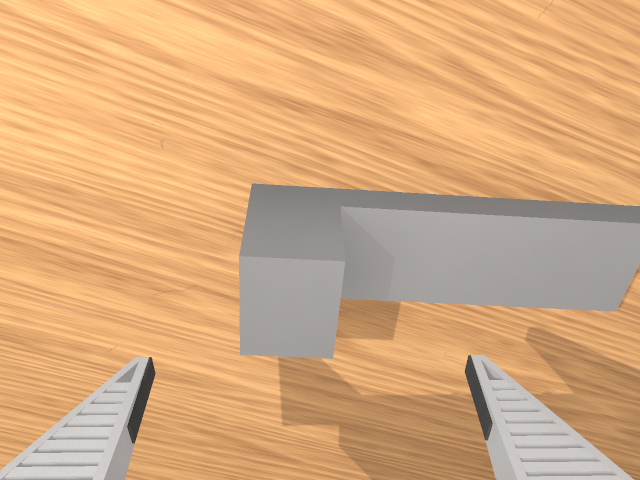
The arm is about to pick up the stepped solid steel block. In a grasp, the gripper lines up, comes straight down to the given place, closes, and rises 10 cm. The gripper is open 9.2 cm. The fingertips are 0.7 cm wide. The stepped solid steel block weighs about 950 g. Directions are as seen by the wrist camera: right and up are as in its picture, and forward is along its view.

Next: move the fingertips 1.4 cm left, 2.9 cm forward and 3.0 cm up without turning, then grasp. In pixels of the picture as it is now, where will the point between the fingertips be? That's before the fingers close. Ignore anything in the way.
(273, 258)

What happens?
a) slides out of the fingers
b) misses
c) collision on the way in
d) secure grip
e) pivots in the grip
d

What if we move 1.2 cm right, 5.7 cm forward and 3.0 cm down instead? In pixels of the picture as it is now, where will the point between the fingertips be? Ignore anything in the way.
(343, 407)

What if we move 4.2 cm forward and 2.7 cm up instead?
(312, 264)
